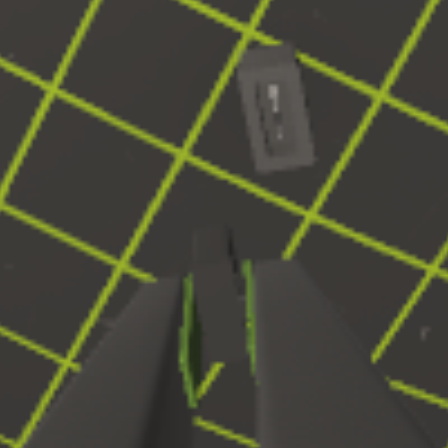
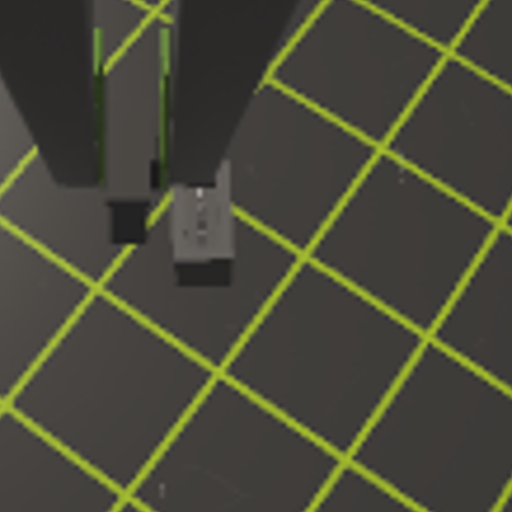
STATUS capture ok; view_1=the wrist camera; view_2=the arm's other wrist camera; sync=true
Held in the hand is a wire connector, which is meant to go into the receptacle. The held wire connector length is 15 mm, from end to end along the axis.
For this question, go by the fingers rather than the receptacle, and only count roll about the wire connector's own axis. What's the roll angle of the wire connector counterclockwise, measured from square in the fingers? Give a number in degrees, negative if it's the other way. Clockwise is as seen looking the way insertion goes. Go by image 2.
0
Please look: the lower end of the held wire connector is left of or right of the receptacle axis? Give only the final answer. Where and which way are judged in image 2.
left
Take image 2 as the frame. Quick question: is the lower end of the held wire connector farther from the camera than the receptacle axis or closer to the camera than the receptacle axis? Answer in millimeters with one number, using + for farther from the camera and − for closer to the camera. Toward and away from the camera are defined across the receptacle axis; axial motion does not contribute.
-10.3
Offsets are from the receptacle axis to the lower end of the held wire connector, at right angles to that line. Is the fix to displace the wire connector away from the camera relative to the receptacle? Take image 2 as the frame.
Yes
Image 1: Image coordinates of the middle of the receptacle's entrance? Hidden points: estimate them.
(277, 119)
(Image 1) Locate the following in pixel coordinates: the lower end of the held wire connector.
(219, 266)
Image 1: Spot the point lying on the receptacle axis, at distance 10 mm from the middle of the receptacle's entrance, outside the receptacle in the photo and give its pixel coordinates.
(277, 140)
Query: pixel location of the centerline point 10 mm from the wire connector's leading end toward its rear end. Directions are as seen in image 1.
(220, 297)
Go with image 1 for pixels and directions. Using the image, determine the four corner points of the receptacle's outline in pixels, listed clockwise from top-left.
(253, 84), (285, 78), (299, 153), (268, 158)
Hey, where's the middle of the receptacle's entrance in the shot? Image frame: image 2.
(201, 209)
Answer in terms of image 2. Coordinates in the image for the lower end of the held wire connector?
(128, 202)
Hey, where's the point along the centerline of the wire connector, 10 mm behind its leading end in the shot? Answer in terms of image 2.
(128, 167)
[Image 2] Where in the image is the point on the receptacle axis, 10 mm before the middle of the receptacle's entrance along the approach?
(201, 183)
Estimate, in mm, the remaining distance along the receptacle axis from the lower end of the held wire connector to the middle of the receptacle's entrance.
28.2 mm
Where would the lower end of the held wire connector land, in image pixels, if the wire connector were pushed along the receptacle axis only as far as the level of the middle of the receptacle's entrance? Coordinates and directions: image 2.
(141, 272)
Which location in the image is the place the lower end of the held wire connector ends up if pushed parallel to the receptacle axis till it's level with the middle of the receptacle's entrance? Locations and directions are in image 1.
(228, 188)
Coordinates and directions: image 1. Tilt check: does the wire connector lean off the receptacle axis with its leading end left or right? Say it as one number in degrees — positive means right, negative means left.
-3
